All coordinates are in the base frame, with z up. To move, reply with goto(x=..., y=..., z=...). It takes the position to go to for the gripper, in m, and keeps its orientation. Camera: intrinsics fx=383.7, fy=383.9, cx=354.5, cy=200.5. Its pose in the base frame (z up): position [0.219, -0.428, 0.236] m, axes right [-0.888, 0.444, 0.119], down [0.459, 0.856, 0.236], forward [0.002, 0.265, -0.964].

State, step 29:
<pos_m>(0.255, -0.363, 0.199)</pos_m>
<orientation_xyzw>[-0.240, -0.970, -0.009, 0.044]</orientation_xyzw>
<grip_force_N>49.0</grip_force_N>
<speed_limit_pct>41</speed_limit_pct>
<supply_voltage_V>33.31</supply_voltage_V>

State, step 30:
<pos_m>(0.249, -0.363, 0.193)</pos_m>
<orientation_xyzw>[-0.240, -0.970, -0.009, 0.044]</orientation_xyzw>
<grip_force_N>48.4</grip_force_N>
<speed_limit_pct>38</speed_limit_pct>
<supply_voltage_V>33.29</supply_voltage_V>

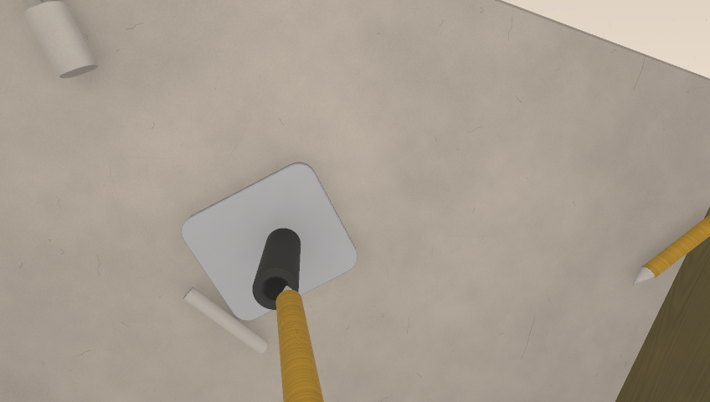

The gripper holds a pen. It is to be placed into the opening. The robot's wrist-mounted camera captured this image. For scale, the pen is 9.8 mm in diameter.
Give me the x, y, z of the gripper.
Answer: (0.249, -0.363, 0.193)
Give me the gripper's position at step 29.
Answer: (0.255, -0.363, 0.199)
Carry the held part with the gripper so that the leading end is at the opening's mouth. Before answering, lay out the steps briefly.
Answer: Now at (0.249, -0.363, 0.193)
Move by (0.007, 0.002, -0.008)
x: 0.249 + 0.007 = 0.256
y: -0.363 + 0.002 = -0.361
z: 0.193 - 0.008 = 0.185
=> goto(x=0.256, y=-0.361, z=0.185)
